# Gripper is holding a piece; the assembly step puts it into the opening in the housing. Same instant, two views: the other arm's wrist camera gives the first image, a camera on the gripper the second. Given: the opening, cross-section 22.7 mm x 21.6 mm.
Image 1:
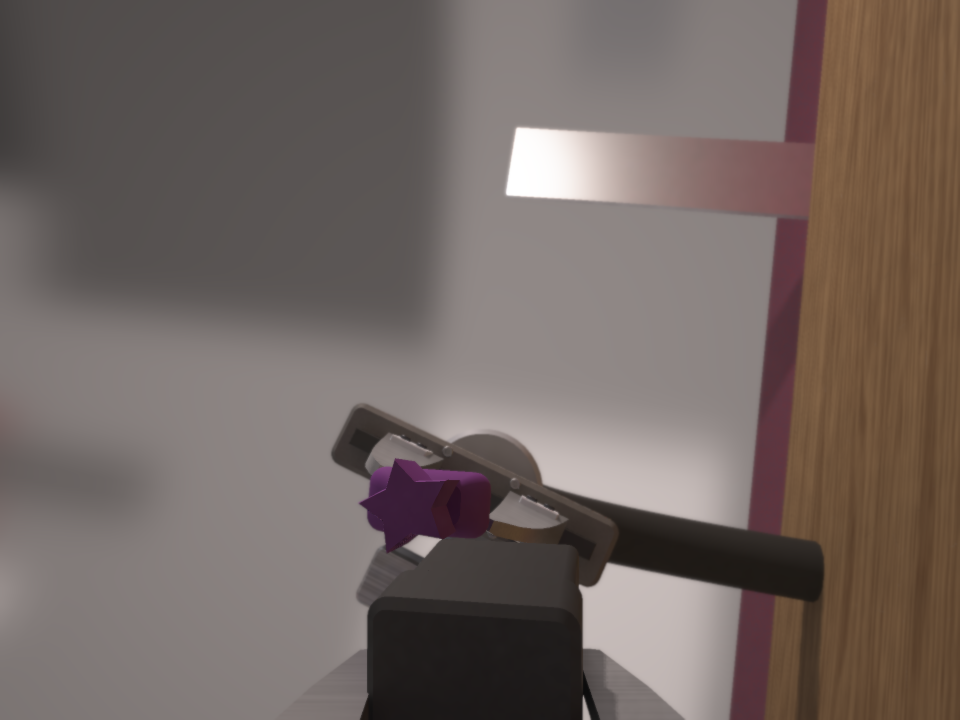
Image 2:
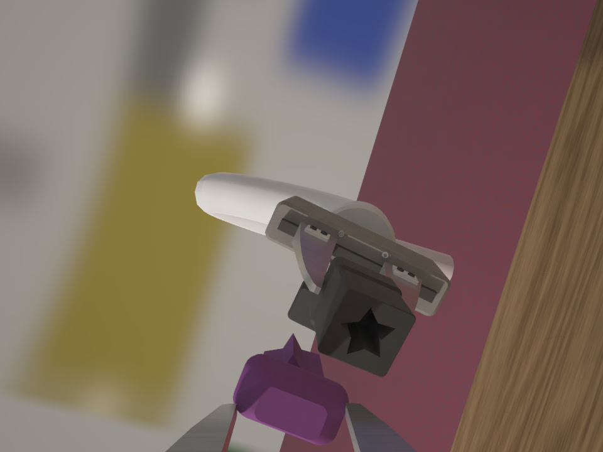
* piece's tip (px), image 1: [404, 506]
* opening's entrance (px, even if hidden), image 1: [506, 610]
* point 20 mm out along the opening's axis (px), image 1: [517, 580]
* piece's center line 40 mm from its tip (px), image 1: [431, 501]
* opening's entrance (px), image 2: [366, 334]
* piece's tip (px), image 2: [291, 361]
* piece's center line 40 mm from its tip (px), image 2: [291, 405]
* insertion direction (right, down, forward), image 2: [-0.03, -0.21, 0.98]
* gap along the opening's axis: 4.2 mm
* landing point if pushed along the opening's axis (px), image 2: [291, 355]
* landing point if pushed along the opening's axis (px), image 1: [399, 510]

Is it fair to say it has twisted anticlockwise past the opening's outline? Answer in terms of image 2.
Yes

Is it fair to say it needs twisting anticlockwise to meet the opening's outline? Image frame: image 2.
No

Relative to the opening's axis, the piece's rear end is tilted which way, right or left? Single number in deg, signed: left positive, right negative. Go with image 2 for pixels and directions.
-2

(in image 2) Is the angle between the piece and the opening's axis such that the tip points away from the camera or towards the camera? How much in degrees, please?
away, 11 degrees

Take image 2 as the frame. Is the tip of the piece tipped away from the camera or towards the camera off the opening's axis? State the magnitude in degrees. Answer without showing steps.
away, 11 degrees

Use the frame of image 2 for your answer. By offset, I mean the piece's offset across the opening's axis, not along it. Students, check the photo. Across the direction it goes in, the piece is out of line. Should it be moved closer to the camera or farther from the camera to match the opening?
Closer

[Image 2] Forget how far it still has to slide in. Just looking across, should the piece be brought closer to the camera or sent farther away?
closer

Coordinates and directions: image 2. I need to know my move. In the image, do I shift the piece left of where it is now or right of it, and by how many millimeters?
Right of it, 32.0 mm

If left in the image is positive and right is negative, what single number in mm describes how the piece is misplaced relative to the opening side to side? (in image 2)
+32.0 mm

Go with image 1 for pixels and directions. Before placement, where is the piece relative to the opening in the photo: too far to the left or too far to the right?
It's too far to the left.

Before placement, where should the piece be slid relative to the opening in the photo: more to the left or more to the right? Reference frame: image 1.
It should be slid more to the right.

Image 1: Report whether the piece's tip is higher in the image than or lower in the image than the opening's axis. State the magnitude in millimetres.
higher, 21.0 mm

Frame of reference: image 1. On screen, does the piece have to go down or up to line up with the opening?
Down
